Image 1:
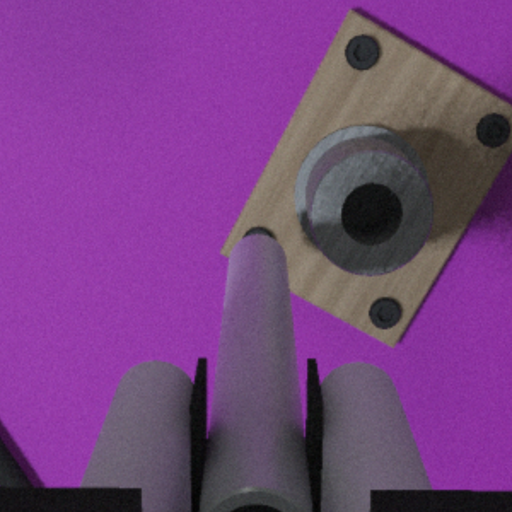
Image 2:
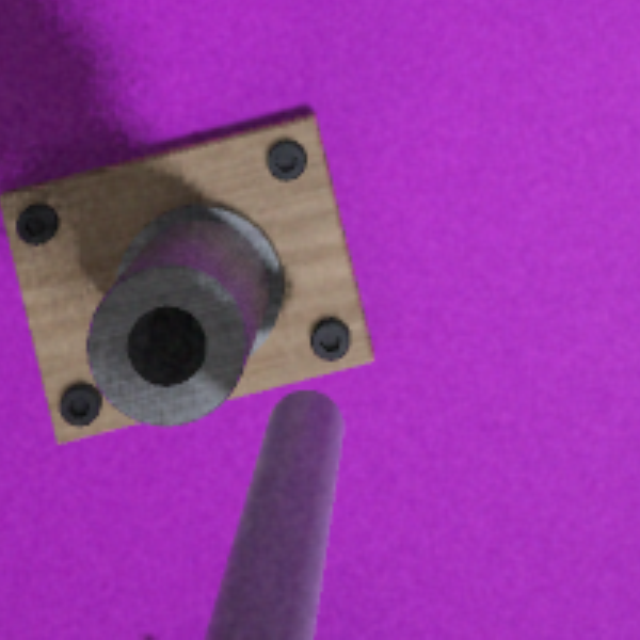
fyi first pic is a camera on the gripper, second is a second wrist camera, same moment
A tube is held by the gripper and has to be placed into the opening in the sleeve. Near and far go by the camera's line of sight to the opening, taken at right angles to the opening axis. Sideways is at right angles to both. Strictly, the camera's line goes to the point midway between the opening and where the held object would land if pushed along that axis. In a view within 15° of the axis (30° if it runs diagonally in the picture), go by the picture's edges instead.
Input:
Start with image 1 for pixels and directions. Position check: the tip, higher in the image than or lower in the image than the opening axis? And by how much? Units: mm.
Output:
lower, 7.7 mm
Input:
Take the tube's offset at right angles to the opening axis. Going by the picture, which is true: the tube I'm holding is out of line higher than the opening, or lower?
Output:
lower
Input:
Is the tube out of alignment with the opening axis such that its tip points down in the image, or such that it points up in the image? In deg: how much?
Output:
0°
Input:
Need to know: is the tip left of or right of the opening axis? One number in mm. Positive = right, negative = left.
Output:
-19.8
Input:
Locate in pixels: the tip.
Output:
(257, 263)
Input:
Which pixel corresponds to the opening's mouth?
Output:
(371, 214)
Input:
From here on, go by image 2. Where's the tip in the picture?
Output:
(305, 428)
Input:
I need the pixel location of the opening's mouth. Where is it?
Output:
(166, 346)
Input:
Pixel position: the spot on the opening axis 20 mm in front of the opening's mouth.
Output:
(129, 411)
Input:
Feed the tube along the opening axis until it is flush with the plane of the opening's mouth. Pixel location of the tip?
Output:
(308, 414)
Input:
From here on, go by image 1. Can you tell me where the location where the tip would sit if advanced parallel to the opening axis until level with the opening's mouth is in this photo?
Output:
(257, 258)
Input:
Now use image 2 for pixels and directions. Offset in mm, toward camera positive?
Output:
-1.8 mm
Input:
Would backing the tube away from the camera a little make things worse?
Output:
Yes
